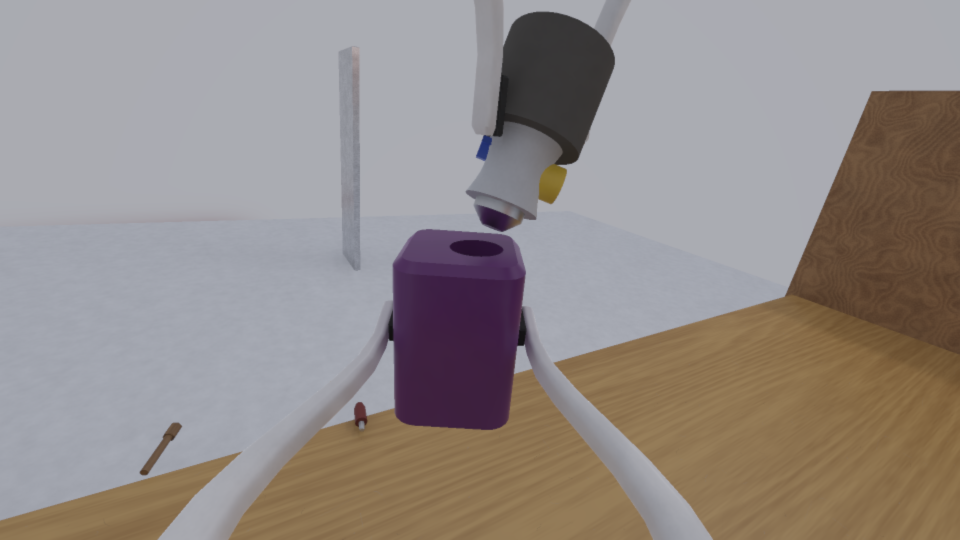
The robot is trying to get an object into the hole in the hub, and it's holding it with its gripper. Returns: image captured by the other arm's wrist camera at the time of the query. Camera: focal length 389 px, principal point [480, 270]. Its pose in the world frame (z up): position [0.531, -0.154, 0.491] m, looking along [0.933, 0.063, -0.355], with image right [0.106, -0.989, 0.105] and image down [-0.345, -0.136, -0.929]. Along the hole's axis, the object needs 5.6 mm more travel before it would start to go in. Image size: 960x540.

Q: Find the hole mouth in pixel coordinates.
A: [476, 247]

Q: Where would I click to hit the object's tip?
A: [492, 227]

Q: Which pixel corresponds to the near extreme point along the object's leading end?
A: [493, 227]

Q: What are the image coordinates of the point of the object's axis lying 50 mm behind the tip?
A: [555, 64]

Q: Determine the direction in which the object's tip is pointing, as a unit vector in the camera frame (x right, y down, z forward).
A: [-0.36, 0.93, 0.02]

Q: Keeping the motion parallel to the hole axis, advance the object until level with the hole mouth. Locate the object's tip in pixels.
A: [490, 246]

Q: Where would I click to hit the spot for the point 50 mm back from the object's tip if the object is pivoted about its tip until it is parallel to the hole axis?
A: [508, 27]

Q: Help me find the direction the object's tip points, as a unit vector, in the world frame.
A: [-0.34, 0.23, -0.91]

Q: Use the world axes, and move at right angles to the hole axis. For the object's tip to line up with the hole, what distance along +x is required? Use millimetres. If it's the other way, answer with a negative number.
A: -2.6

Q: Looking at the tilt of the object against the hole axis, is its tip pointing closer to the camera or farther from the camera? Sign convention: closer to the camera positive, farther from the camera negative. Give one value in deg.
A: 20

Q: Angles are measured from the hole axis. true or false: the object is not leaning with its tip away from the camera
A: true

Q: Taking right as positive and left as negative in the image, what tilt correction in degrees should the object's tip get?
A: 17°

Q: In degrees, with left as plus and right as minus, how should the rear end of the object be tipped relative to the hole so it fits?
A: +17°

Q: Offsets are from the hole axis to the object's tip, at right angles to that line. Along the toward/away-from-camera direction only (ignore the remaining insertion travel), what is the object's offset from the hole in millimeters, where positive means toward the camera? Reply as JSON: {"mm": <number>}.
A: {"mm": -2.3}

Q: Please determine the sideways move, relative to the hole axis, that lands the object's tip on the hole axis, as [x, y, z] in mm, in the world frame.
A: [-2.6, 3.9, -0.2]
